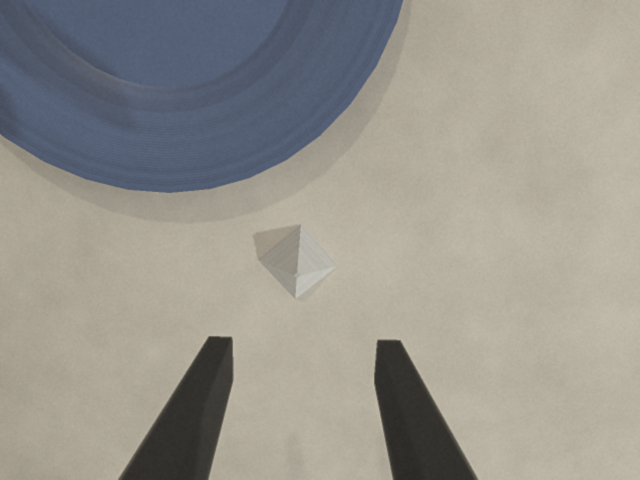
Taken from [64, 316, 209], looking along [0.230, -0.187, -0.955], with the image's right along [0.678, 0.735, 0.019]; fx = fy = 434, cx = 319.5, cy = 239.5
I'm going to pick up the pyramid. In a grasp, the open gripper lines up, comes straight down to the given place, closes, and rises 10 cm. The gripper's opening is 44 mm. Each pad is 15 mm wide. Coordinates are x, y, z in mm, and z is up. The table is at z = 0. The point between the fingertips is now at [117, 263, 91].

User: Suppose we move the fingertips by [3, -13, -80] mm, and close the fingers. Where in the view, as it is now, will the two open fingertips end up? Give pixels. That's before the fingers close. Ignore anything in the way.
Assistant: [247, 286] and [337, 288]

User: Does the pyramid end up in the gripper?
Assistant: No.

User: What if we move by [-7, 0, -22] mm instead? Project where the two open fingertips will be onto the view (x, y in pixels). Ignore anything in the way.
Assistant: [228, 310] and [353, 312]

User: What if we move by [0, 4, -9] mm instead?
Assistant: [246, 334] and [380, 337]

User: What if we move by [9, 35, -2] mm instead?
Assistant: [336, 300] and [479, 303]

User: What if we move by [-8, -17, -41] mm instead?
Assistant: [206, 312] and [316, 314]
